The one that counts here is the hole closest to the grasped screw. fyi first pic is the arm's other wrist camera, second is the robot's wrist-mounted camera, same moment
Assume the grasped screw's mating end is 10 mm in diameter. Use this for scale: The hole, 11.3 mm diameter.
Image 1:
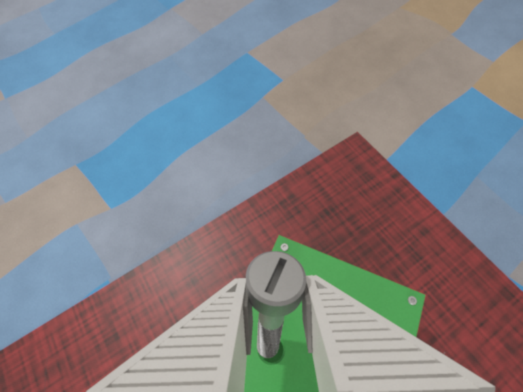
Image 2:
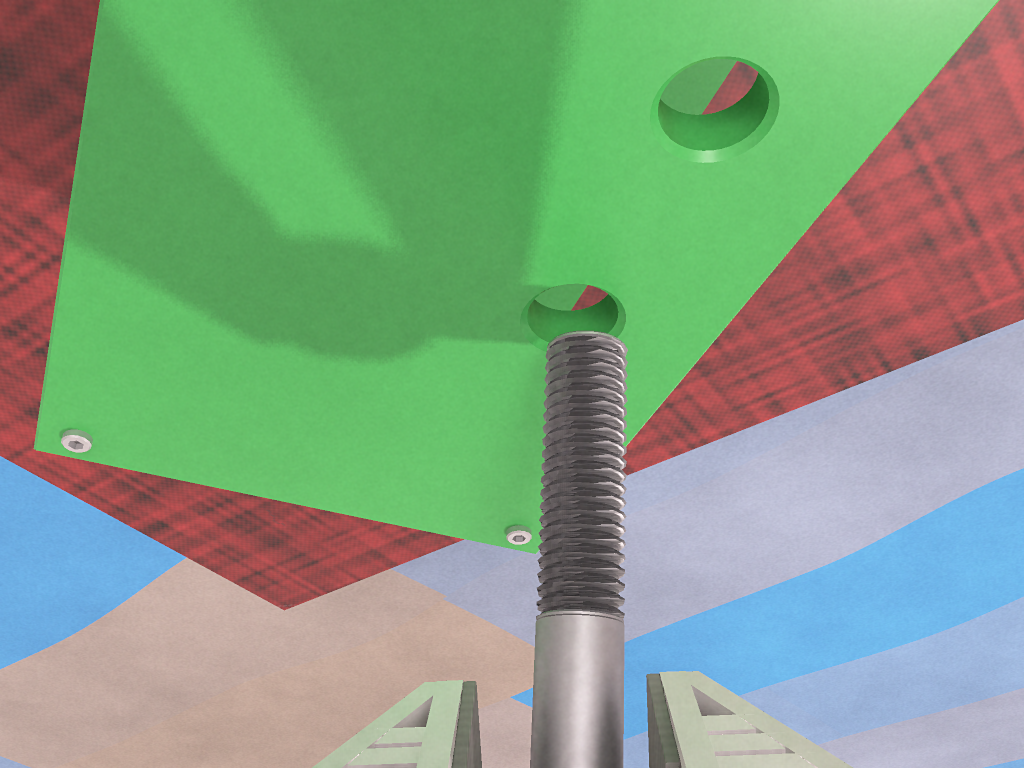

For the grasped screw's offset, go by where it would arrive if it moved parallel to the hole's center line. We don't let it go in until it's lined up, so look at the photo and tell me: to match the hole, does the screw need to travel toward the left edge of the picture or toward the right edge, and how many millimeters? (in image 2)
Toward the left edge, 1 mm

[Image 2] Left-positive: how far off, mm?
-1 mm

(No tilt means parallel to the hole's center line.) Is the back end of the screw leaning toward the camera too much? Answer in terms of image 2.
No

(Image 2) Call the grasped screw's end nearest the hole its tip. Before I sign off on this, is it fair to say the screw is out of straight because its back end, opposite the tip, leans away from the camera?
Yes

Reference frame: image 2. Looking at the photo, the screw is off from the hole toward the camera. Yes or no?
No

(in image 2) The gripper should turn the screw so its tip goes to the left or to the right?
So the tip goes to the left.

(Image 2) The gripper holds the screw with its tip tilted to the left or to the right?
The tip is tilted to the right.
